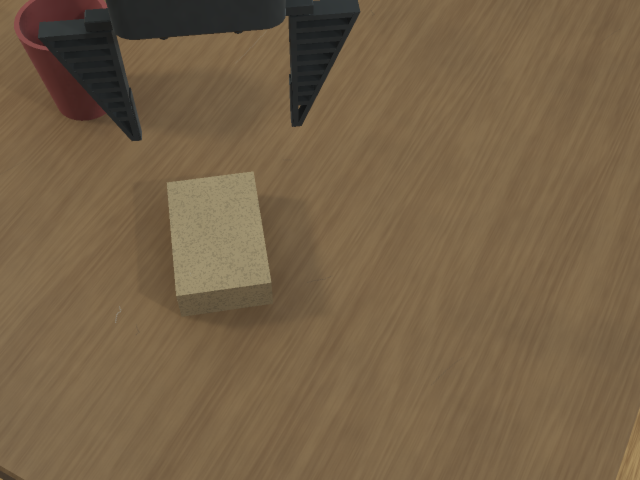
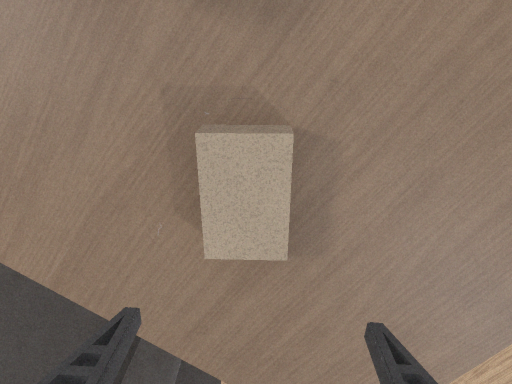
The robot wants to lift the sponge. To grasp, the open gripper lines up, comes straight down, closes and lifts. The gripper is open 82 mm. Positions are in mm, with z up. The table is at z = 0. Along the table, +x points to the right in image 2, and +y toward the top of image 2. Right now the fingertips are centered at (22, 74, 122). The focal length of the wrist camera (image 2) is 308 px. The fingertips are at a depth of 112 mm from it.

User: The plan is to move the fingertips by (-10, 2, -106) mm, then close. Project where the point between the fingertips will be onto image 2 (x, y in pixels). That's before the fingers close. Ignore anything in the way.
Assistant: (244, 197)

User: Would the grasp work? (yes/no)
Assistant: yes
